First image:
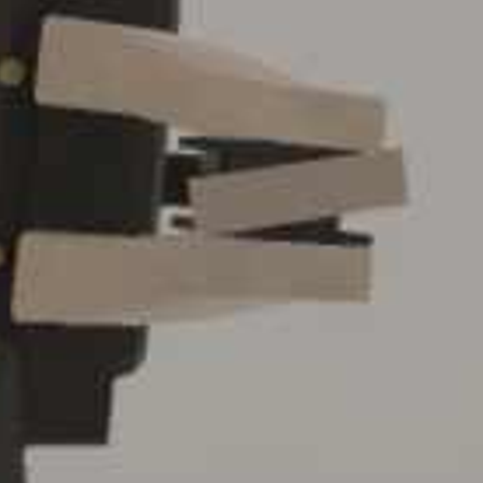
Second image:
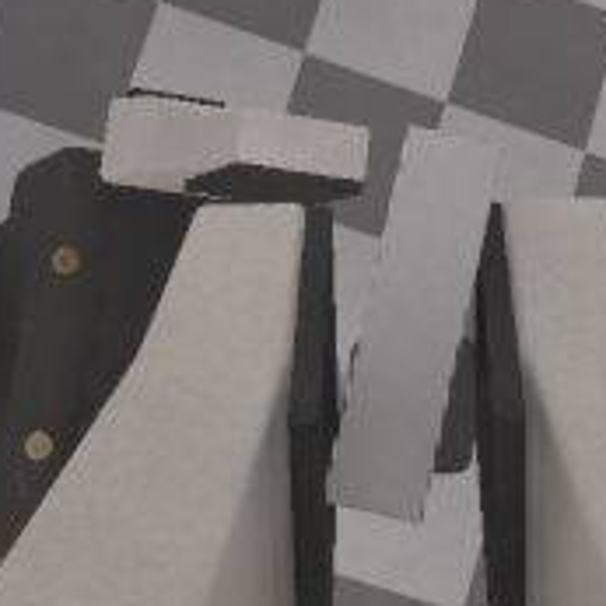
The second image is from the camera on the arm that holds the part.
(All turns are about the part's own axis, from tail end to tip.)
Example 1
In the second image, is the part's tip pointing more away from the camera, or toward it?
Away
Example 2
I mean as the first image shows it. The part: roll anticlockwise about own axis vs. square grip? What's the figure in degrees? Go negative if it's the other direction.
14
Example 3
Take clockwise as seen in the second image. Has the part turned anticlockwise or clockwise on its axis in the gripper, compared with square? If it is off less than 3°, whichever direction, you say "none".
Clockwise
